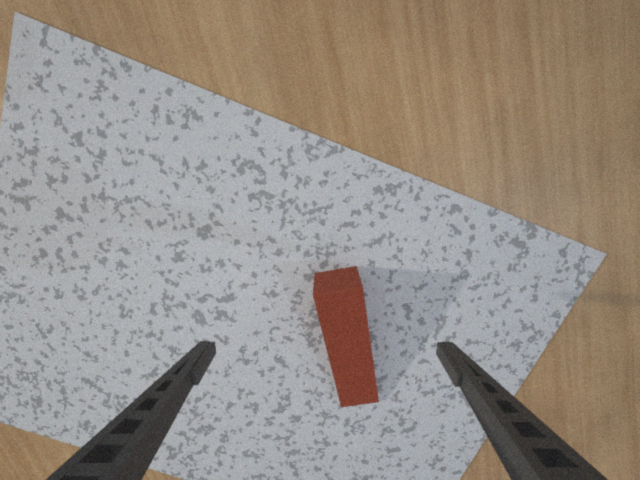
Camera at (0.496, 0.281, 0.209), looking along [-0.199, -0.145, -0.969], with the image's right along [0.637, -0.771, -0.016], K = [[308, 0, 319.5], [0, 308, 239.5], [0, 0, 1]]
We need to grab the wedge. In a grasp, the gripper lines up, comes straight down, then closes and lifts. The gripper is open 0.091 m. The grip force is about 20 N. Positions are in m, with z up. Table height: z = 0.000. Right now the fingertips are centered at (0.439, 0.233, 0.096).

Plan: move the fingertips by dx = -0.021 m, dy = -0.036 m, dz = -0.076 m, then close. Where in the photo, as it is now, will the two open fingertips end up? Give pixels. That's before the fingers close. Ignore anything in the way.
(279, 333) and (413, 334)

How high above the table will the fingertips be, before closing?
0.021 m

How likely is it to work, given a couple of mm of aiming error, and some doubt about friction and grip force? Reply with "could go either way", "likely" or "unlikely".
likely

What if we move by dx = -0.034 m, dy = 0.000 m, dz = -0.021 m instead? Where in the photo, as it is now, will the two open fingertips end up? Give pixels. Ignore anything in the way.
(192, 367) and (372, 368)

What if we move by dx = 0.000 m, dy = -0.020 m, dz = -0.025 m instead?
(266, 341) and (448, 342)
